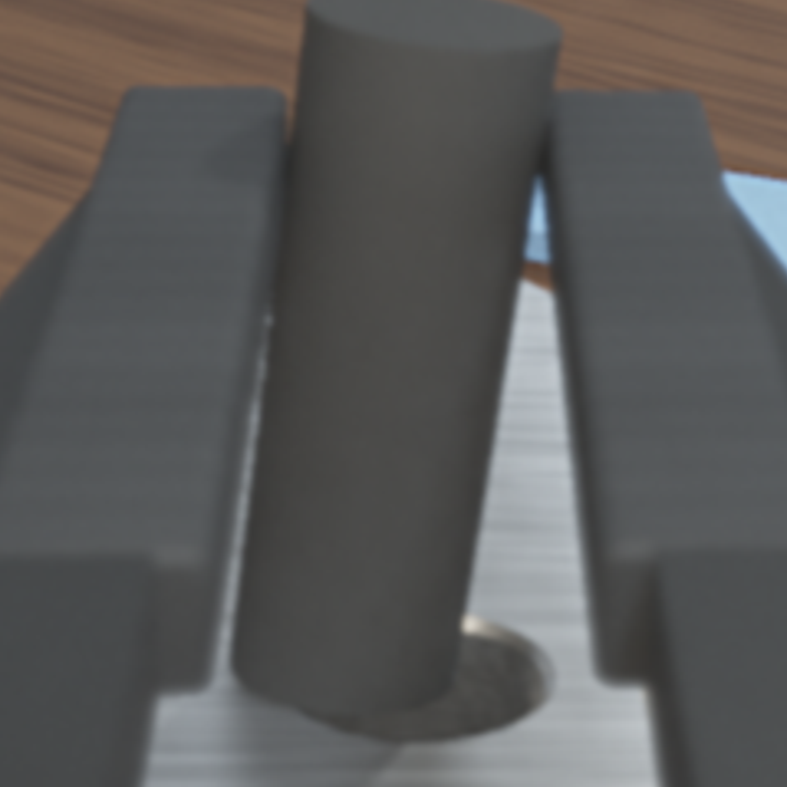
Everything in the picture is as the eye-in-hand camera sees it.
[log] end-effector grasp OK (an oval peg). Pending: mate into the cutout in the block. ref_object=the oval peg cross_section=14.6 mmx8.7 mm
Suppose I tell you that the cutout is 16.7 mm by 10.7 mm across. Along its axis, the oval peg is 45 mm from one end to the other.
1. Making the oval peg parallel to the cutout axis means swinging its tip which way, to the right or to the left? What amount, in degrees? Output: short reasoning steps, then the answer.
Tip at (343, 666)
30 mm back along its center line: (402, 253)
If it were straight, that would be at (368, 251)
The difference has a component of 33.2 px to the right
At about 17.04 px/mm, that's 33.2 / 17.04 = 1.9 mm
Its back end leans asin(1.9 / 30) = 4° that way, so its tip points to the left
Answer: Right, 4°
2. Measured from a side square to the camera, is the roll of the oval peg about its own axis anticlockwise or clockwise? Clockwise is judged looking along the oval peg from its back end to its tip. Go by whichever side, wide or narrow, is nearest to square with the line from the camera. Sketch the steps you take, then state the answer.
Across its tip, its midline runs from (229, 658) to (455, 674)
Square to the camera, that would run from (230, 653) to (455, 678)
So it's rolled about 3° anticlockwise
Answer: Anticlockwise
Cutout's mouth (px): (418, 674)
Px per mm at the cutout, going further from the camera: 10.9
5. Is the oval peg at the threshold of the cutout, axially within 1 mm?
Yes
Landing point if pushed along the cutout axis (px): (342, 674)
